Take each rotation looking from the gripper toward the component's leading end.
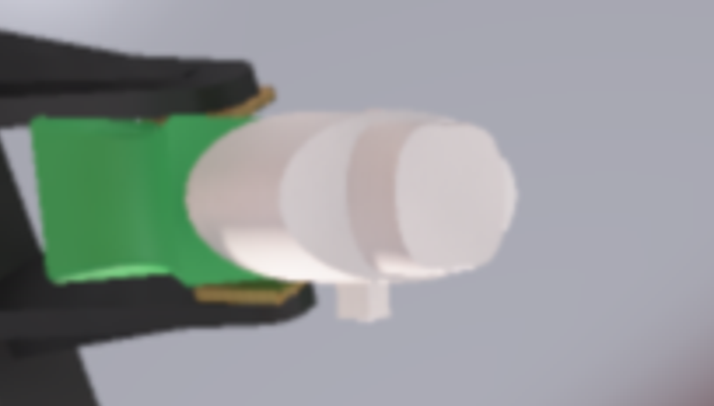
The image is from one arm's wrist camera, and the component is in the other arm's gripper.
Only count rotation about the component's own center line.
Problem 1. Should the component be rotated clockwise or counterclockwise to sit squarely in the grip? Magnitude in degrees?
20 degrees clockwise

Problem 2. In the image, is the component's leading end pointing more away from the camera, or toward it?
toward

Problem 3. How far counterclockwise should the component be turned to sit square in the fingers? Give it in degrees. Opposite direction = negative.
-20
